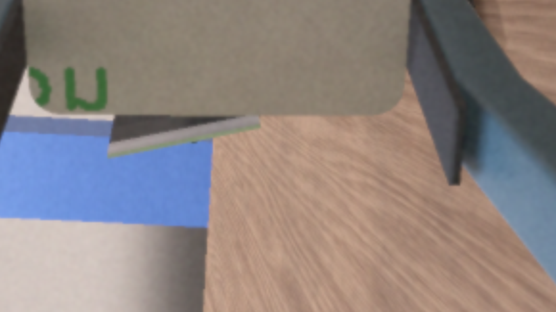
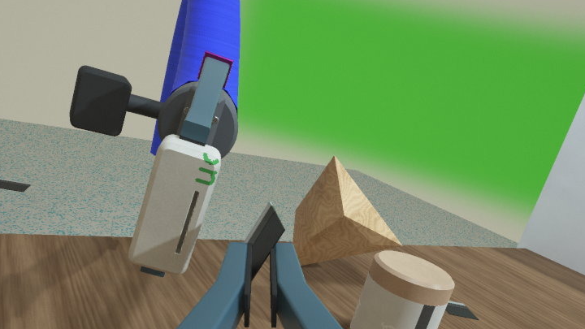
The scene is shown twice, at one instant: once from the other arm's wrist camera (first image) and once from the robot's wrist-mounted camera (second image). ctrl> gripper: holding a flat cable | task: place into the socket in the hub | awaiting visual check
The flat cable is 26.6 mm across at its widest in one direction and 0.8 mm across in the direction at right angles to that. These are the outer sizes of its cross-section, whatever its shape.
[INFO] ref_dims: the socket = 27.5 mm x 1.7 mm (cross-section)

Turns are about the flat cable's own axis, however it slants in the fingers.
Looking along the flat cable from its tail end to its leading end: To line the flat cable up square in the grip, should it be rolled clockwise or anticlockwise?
Anticlockwise
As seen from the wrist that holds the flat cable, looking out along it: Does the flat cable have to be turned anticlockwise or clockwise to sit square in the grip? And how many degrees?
Anticlockwise, 31.0°
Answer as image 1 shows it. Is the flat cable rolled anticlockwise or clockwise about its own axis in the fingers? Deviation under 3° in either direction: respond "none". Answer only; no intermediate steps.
Anticlockwise
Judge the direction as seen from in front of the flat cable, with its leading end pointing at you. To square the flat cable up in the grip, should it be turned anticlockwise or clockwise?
Clockwise
